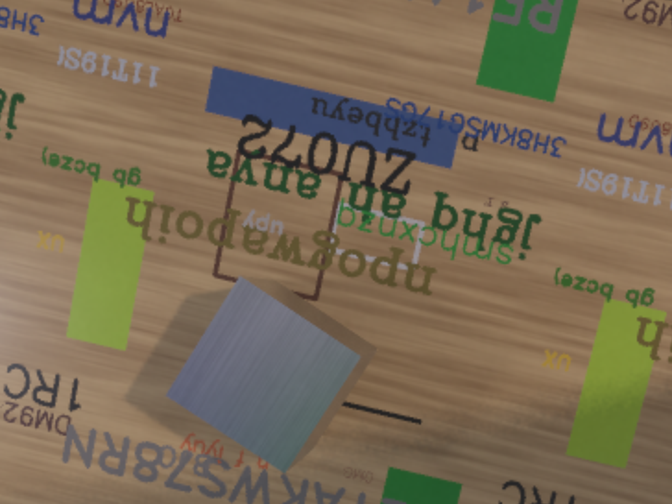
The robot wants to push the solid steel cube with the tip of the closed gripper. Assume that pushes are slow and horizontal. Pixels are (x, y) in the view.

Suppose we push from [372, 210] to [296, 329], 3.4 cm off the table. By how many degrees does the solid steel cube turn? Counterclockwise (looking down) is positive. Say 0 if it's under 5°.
0
